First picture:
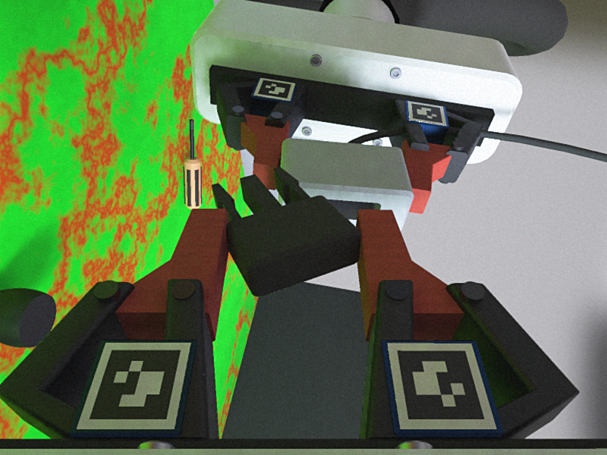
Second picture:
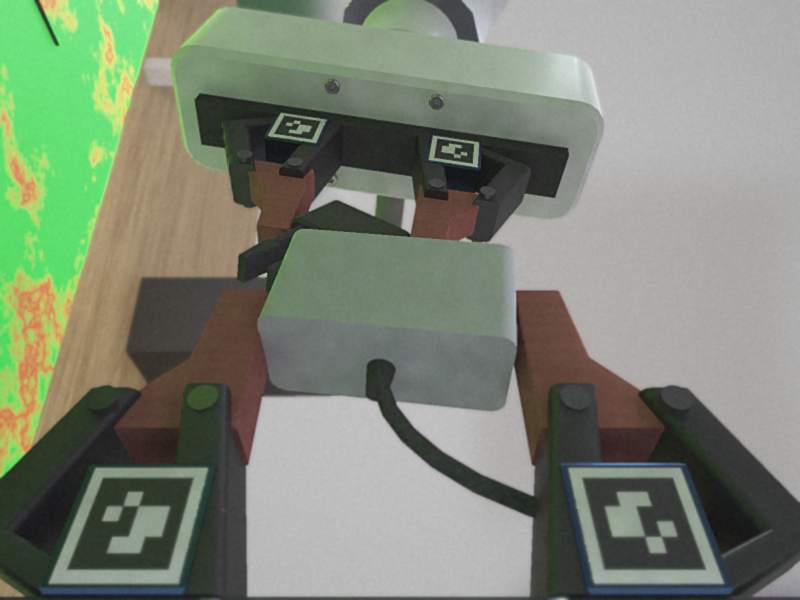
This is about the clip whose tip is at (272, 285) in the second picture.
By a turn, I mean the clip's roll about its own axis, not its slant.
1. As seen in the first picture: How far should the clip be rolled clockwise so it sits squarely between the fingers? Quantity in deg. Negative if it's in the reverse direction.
5

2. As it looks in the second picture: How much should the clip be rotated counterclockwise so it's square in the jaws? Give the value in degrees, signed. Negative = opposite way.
5
